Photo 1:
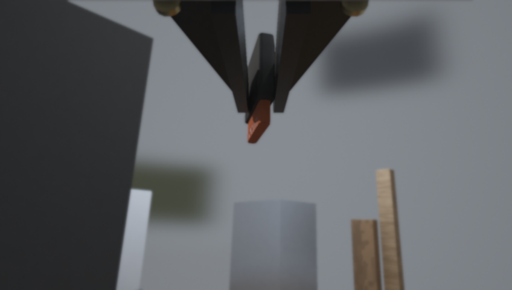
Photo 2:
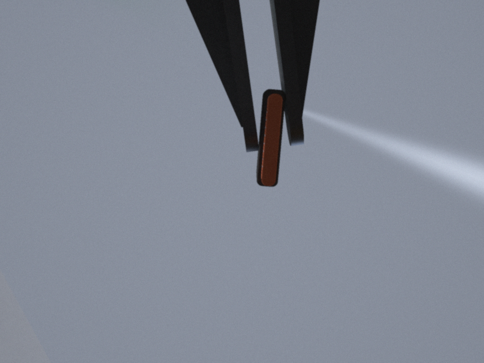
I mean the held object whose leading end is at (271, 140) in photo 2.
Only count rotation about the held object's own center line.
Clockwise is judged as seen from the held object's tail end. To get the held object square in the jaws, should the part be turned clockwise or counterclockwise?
Clockwise
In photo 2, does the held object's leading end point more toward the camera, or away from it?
Toward
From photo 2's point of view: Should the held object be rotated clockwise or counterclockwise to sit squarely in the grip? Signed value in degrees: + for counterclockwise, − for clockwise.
12
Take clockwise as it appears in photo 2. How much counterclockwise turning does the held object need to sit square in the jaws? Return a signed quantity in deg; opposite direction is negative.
12
